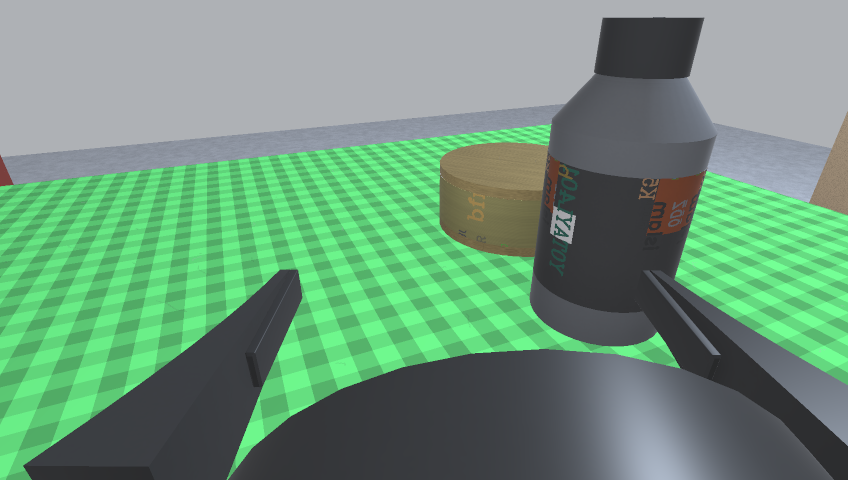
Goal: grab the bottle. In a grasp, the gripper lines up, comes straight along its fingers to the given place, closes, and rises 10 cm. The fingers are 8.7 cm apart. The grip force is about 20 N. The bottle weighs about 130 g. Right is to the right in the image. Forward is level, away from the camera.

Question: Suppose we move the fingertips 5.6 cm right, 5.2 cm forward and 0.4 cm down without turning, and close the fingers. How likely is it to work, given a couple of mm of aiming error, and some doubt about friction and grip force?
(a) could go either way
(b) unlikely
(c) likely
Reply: c

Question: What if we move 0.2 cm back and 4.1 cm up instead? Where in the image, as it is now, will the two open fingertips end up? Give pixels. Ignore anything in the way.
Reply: (274, 128) and (681, 127)

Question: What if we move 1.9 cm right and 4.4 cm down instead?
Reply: (380, 403) and (667, 405)

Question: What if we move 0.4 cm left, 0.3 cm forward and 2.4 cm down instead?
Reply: (302, 347) and (601, 349)

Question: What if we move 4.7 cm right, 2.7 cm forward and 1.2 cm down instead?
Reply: (470, 269) and (738, 269)

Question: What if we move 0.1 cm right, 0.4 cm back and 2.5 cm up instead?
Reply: (288, 199) and (674, 199)

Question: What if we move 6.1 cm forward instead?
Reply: (340, 197) and (568, 197)

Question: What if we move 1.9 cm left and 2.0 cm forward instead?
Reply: (254, 248) and (544, 249)
